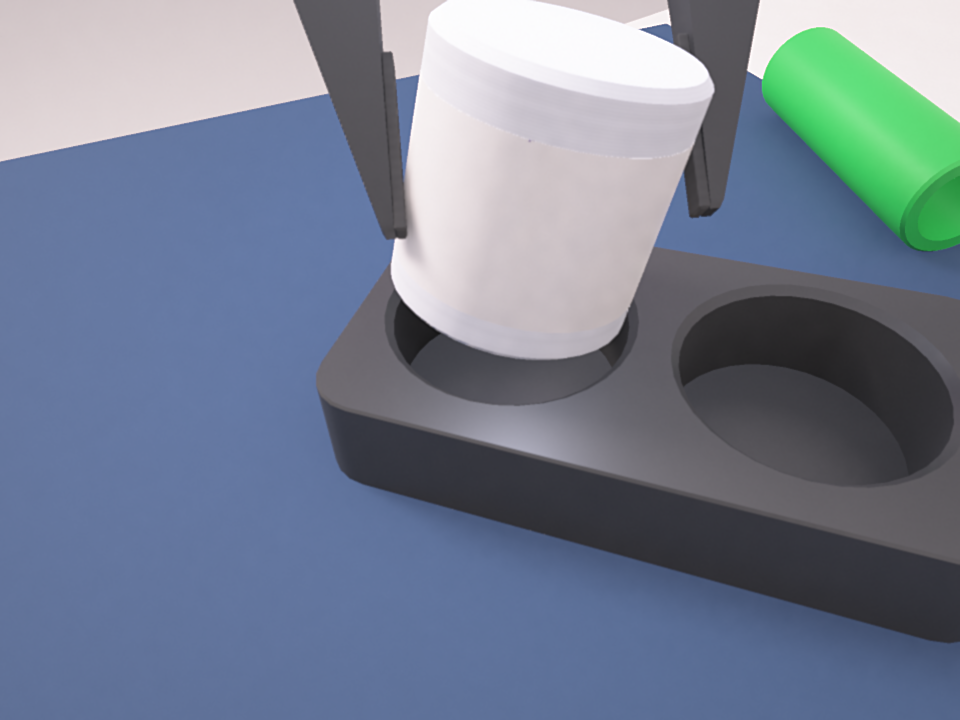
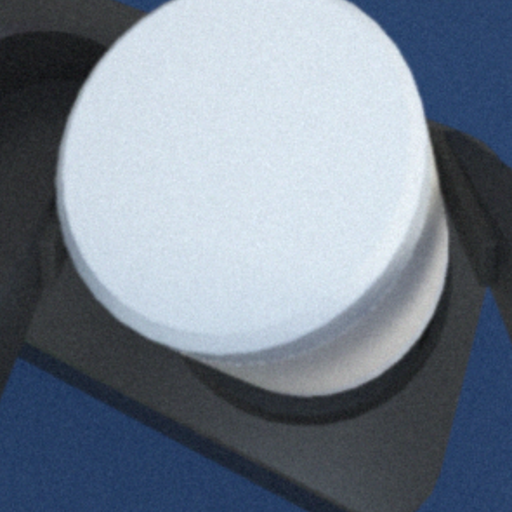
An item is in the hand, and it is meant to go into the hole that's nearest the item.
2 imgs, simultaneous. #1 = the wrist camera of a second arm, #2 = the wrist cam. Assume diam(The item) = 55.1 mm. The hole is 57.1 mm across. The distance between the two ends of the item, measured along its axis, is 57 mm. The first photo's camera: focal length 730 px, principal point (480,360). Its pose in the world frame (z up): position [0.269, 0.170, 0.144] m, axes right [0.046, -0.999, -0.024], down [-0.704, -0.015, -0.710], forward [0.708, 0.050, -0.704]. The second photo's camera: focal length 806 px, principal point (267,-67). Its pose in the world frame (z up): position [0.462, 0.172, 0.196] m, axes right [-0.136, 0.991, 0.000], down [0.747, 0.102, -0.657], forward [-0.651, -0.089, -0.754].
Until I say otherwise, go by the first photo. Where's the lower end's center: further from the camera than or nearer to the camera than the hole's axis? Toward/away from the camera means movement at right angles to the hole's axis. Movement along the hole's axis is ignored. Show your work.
The first photo: lower end at (507,291), hole at (510,311)
The second photo: lower end at (307,238), hole at (302,254)
Let g be the gap along the axis, d the offset away from the first photo's camera, and s the offset to the right in the first photo
s ≈ -0.8 mm
In the first photo it looks 4.6 mm out along the axis: 0.75 g + 0.66 d = 4.6
In the second photo it looks 3.0 mm out along the axis: 0.34 g - 0.94 d = 3.0
Solving: g = 6.8 mm, d = -0.7 mm
Answer: Nearer
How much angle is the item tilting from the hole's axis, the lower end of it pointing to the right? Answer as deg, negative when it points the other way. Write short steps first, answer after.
Lower end at (507,291)
50 mm back along its center line: (565,76)
If it were straight, that would be at (507,84)
The difference has a component of 58.2 px to the right
At about 5.27 px/mm, that's 58.2 / 5.27 = 11.0 mm
Its top leans asin(11.0 / 50) = 13° that way, so its lower end points to the left
Answer: -13
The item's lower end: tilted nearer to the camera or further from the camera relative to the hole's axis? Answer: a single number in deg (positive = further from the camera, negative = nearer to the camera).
-8
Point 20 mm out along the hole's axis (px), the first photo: (511,243)
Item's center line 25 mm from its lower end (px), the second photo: (280,202)
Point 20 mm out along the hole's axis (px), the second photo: (305,216)
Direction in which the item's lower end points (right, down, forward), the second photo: [0.24, 0.55, 0.80]
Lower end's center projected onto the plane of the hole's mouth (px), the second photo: (306,250)
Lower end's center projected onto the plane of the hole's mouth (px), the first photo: (507,313)
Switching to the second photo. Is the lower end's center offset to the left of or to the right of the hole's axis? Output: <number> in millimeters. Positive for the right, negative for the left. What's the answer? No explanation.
0.8
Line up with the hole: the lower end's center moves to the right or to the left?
Left
